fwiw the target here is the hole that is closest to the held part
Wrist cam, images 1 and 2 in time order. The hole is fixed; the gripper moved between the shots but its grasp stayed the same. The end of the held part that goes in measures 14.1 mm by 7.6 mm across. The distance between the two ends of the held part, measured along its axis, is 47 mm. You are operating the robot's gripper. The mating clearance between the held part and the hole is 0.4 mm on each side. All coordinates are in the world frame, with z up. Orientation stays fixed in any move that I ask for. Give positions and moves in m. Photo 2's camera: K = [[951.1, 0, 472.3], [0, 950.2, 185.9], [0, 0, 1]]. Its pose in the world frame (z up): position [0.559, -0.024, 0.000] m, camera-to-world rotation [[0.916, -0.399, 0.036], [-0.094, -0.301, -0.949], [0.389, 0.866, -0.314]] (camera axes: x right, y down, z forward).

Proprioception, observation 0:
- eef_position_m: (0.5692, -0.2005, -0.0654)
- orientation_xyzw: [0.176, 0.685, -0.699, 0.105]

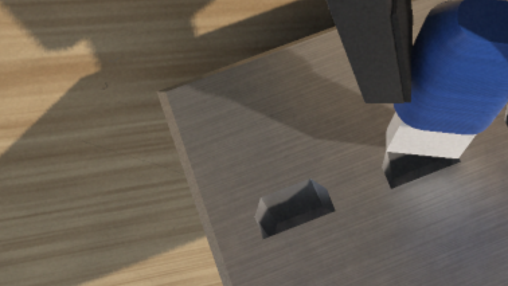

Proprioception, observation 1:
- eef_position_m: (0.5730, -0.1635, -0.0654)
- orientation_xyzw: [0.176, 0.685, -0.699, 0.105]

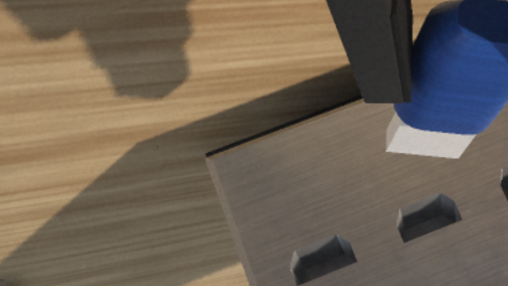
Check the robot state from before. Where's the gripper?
(0.5730, -0.1635, -0.0654)

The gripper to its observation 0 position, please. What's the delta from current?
(-0.0038, -0.0370, 0.0000)

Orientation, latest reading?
[0.176, 0.685, -0.699, 0.105]

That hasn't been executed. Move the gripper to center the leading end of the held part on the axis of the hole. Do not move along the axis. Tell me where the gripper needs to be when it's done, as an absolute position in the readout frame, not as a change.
(0.5713, -0.1633, -0.0644)
